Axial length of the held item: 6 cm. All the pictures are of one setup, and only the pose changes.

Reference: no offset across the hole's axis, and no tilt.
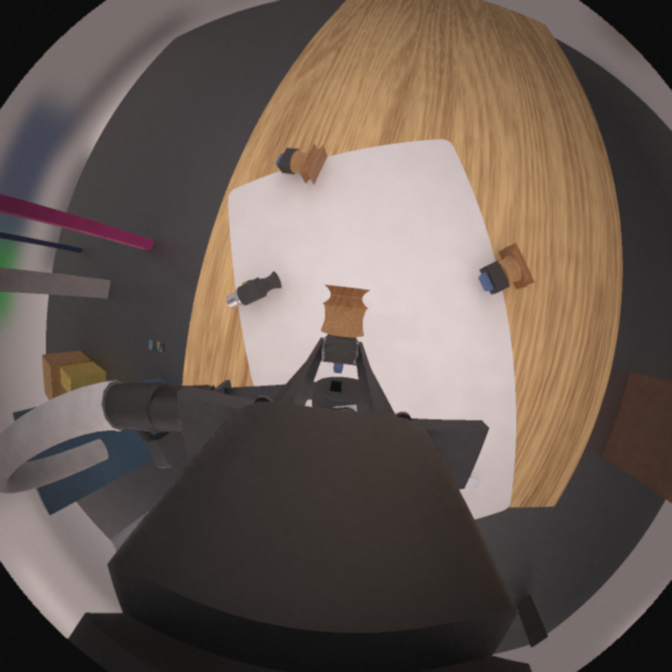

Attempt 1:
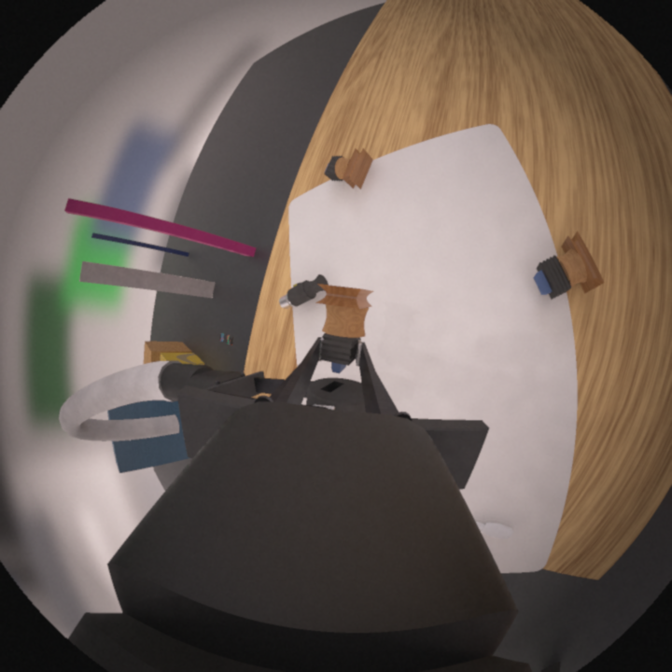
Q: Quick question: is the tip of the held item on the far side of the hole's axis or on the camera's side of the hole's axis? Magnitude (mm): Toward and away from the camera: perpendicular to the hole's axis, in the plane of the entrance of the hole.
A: far side, 6 mm
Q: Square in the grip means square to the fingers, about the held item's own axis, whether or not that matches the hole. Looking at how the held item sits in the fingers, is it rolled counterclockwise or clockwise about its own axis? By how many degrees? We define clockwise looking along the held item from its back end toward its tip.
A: clockwise, 15°
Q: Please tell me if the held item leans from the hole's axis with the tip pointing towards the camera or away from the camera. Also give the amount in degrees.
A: 0°
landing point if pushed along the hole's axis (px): (337, 383)

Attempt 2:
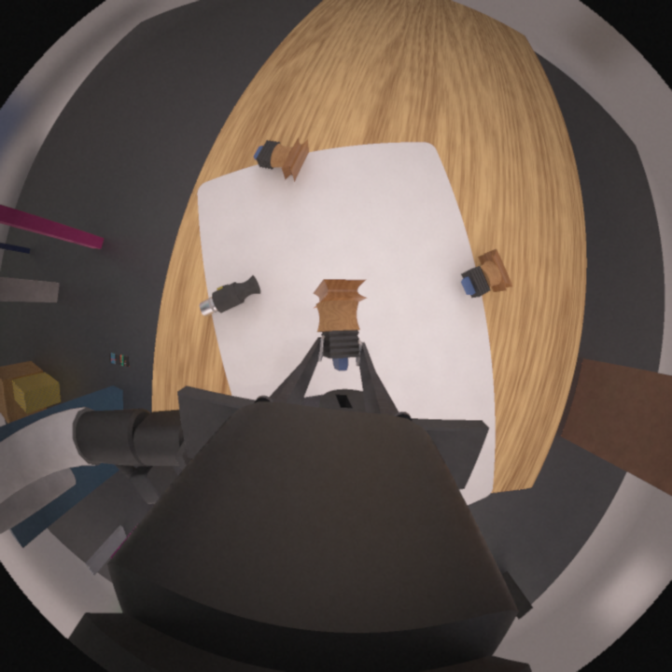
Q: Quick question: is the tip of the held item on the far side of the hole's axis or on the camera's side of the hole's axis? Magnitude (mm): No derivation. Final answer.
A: far side, 7 mm
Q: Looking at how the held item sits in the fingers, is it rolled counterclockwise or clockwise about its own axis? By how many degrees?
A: counterclockwise, 14°
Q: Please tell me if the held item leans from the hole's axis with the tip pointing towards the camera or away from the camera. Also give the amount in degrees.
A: towards, 10°
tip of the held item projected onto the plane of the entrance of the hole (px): (337, 396)

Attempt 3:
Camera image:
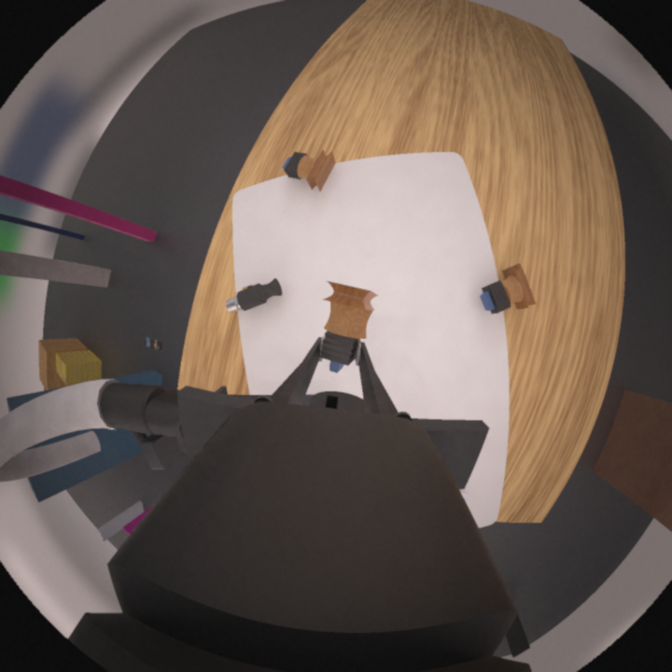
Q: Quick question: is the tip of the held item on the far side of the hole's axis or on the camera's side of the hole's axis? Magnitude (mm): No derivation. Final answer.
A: far side, 2 mm
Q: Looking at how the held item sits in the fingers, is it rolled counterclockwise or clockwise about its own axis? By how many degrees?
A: clockwise, 13°
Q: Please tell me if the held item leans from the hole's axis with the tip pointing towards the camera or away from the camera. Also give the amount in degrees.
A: towards, 1°
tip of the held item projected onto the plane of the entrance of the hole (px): (330, 400)

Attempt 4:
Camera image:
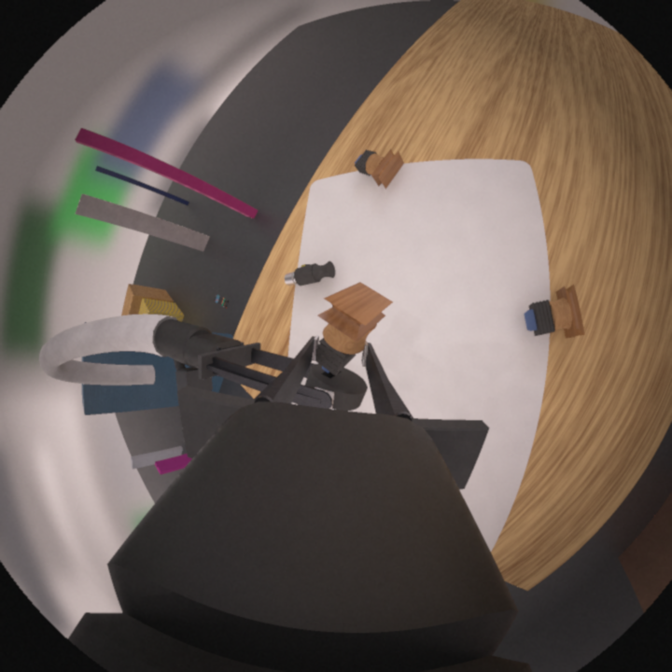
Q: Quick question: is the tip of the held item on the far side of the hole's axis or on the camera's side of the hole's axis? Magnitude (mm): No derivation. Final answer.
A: camera's side, 9 mm
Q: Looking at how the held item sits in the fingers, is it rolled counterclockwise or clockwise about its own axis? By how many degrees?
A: clockwise, 26°
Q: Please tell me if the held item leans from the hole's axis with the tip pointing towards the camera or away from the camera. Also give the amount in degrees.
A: away, 20°
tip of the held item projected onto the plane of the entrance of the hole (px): (327, 375)

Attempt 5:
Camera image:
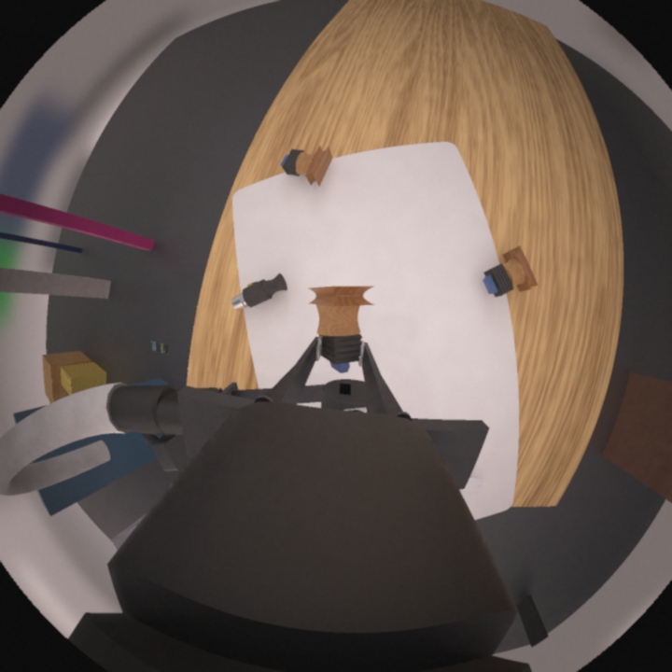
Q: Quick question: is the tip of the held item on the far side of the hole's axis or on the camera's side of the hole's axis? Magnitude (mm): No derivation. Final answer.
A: camera's side, 1 mm
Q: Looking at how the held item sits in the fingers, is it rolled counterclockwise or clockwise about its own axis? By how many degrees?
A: counterclockwise, 26°
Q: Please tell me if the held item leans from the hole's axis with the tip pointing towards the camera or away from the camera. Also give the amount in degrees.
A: 0°
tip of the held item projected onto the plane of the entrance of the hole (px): (337, 388)

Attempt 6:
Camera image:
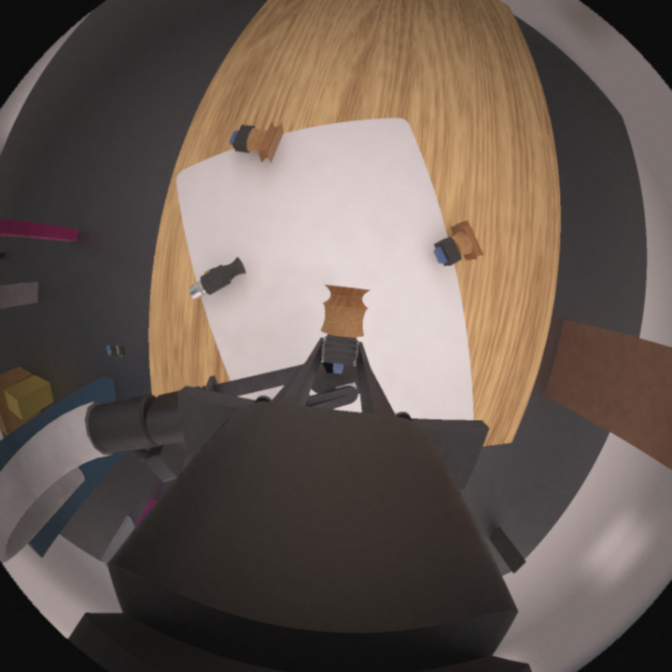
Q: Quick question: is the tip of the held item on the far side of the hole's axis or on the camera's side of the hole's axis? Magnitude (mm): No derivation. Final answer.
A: camera's side, 22 mm
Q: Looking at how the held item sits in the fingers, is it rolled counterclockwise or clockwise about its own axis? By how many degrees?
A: 0°
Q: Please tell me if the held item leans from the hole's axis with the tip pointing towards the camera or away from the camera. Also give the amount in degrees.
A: towards, 8°
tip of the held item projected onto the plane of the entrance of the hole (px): (337, 379)

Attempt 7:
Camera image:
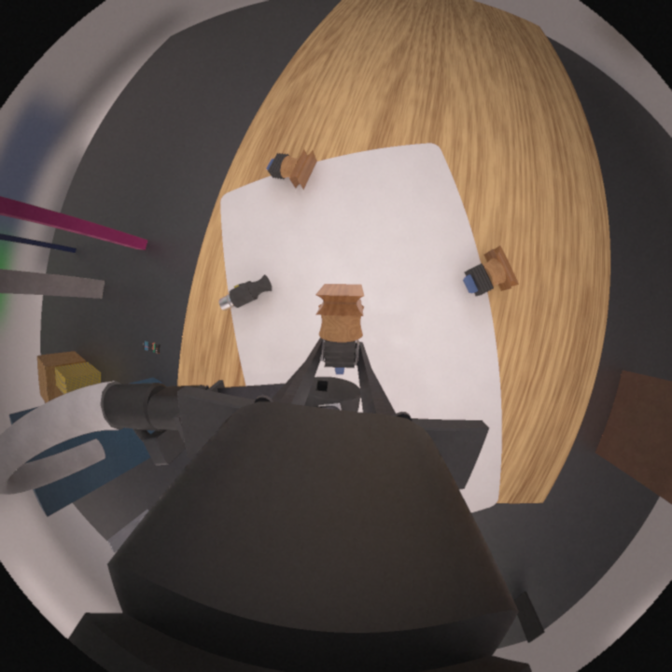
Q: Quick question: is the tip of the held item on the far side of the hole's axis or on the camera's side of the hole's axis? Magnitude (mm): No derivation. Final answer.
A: camera's side, 8 mm
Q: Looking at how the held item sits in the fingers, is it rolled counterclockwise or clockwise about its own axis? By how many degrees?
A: 0°
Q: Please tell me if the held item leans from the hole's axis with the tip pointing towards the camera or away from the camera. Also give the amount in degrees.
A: away, 9°
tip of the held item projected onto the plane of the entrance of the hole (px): (337, 391)
